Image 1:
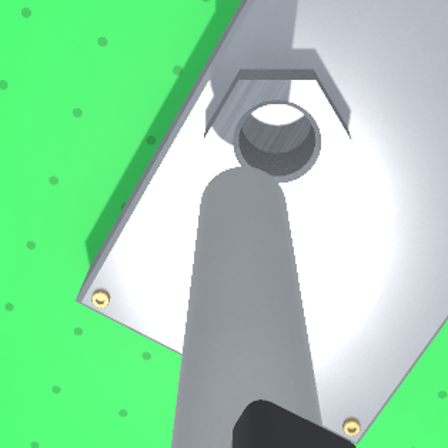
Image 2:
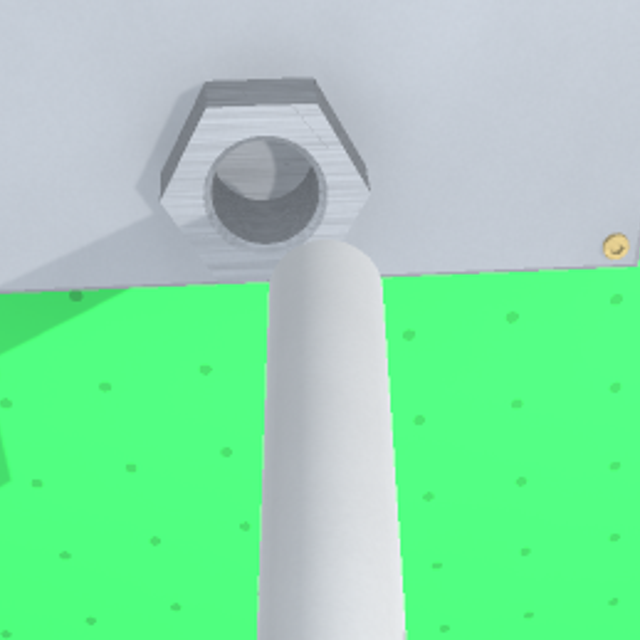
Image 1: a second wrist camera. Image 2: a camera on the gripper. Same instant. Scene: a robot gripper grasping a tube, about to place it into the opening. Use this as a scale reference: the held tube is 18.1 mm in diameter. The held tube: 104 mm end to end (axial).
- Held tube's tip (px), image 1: (243, 207)
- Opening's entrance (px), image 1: (277, 142)
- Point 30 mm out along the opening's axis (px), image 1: (279, 194)
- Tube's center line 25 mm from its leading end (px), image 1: (244, 261)
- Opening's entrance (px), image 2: (265, 197)
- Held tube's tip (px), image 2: (325, 293)
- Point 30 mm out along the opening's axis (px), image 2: (273, 293)
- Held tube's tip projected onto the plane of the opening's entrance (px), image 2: (316, 216)
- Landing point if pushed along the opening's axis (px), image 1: (246, 164)
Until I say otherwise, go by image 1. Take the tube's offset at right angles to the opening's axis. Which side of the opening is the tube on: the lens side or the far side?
the far side
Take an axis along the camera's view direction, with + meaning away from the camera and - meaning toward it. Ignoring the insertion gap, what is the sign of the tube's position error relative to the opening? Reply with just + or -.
+
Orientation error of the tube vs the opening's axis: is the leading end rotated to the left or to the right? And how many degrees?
2 degrees left
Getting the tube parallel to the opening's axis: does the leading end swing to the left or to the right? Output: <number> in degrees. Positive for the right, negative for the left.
2
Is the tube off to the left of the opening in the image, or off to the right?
It's off to the left.
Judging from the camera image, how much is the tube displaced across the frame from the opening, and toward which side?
7.3 mm toward the left
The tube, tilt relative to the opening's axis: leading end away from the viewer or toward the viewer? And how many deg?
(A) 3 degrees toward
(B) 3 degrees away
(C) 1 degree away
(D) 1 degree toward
B
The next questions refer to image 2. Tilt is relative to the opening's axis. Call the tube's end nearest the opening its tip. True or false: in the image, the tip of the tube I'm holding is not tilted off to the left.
True
